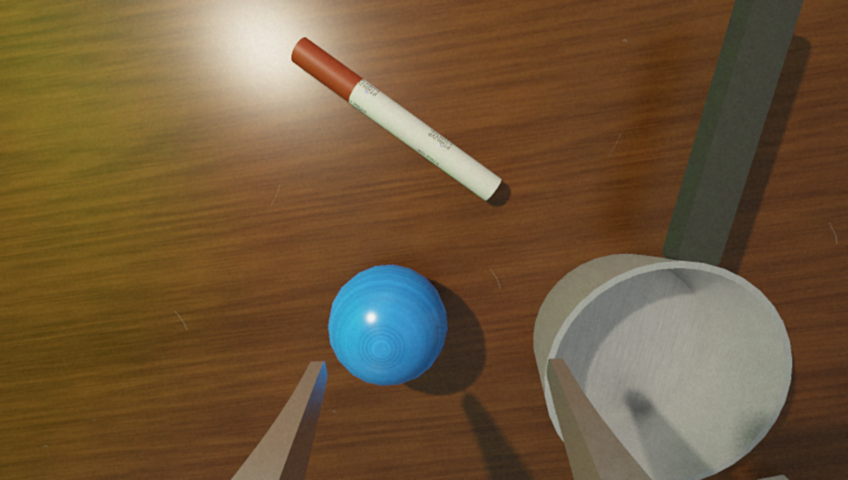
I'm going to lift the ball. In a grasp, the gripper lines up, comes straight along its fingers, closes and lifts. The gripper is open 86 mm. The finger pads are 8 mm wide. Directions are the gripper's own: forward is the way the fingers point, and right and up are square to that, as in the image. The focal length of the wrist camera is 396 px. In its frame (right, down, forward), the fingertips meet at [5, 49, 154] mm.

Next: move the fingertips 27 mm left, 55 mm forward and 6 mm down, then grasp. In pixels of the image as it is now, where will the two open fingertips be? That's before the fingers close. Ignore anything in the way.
[300, 294] and [465, 291]

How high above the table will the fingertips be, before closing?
55 mm

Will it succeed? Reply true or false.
false

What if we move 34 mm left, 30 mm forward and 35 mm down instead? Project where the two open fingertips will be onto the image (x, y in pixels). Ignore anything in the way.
[283, 371] and [454, 369]

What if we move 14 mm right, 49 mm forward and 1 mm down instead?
[375, 292] and [549, 289]

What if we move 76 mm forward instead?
[356, 262] and [511, 259]

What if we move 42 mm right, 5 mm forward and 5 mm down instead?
[433, 366] and [647, 363]
